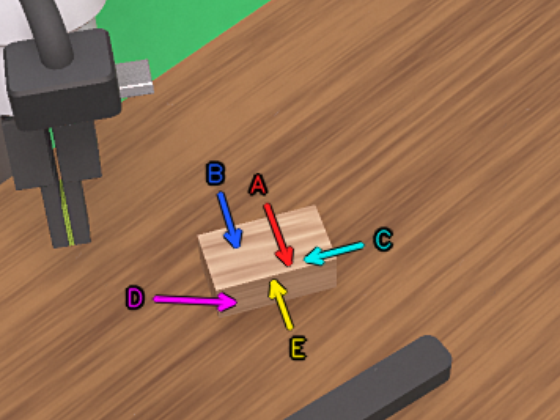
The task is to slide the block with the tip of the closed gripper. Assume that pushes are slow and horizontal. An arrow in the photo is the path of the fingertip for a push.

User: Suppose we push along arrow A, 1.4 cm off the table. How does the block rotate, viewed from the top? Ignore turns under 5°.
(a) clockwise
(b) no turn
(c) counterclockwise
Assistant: a
